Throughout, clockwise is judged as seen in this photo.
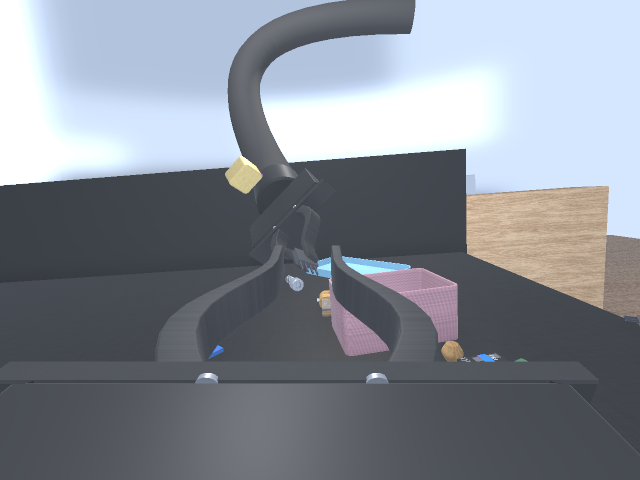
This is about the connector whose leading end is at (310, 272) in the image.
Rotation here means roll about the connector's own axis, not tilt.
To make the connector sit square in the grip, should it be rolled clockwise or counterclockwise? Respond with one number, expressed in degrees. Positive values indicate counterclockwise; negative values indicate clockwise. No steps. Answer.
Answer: -16

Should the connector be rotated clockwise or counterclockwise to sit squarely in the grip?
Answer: Clockwise
